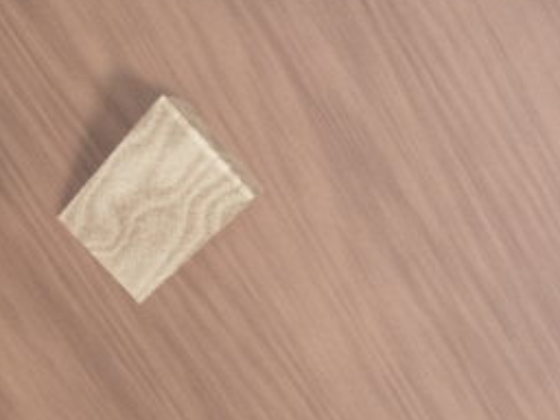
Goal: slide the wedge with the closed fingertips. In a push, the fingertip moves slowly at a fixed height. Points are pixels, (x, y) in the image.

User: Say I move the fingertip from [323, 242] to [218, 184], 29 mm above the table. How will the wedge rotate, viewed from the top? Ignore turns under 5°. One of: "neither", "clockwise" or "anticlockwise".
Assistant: anticlockwise
